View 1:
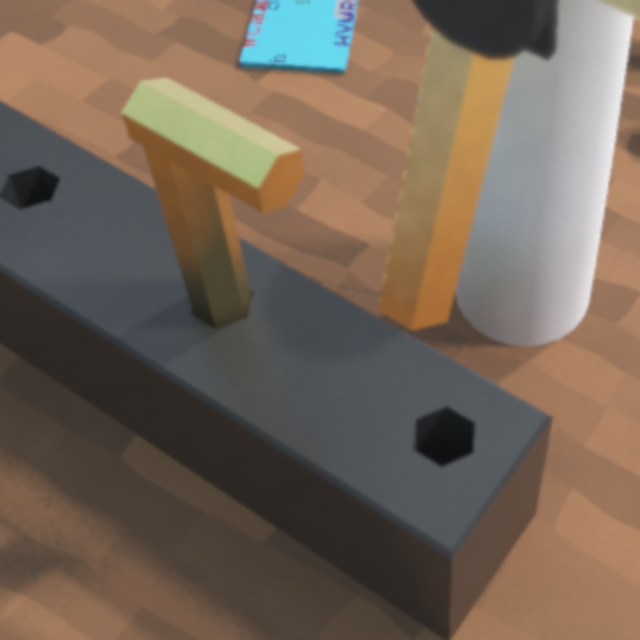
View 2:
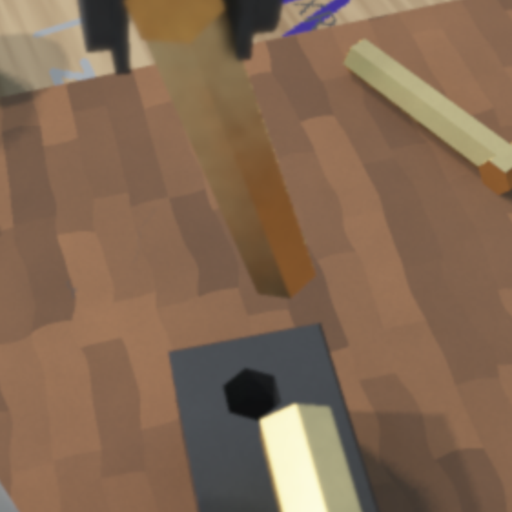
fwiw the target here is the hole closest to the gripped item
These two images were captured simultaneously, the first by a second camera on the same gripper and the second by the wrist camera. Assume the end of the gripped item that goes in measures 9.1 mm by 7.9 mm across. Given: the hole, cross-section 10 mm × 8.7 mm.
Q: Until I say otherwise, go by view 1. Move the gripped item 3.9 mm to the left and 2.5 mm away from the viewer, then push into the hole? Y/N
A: No. That move goes the wrong way. Tilt the gripped item's top 10° to the left and 9° toward the viewer, pivoting on its tip. Shift the gripped item 3.9 mm to the right and 2.5 mm away from the viewer. Then slide it straight in.
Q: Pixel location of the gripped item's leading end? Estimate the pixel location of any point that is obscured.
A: (414, 305)
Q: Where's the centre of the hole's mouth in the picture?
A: (444, 436)
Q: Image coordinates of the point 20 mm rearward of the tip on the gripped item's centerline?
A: (444, 170)
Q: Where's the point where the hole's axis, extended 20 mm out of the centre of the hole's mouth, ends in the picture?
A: (445, 359)
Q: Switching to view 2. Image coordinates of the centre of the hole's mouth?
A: (251, 394)
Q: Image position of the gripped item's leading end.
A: (283, 273)
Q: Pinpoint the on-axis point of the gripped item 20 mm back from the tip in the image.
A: (246, 177)
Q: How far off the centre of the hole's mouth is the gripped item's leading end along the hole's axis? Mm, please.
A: 35.3 mm
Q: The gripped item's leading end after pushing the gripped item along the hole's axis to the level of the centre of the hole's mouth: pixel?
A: (280, 398)
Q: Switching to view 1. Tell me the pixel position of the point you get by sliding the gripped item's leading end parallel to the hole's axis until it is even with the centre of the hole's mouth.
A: (417, 452)
